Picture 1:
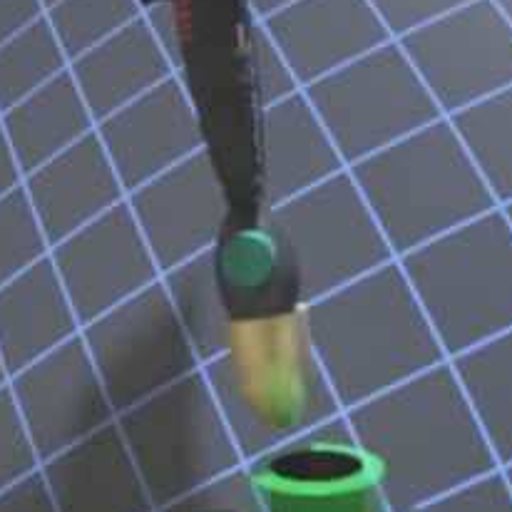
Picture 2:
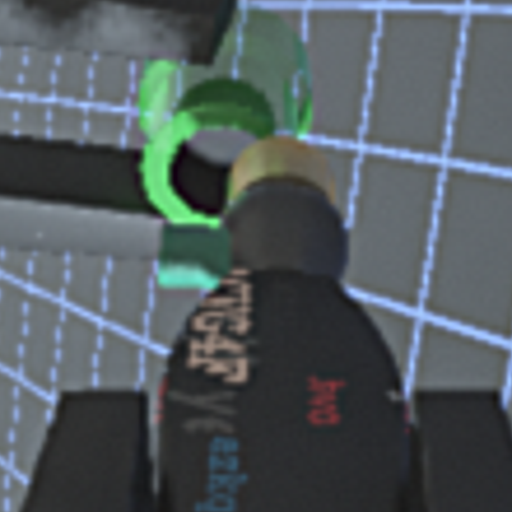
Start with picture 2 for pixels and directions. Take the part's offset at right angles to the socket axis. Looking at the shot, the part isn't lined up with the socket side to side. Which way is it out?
Right
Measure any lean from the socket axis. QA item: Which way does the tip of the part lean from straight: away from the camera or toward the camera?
The tip leans 7° away from the camera.
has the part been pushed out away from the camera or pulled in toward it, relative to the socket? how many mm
pulled in toward the camera, 4 mm
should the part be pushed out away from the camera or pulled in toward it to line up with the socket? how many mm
pushed out away from the camera, 4 mm
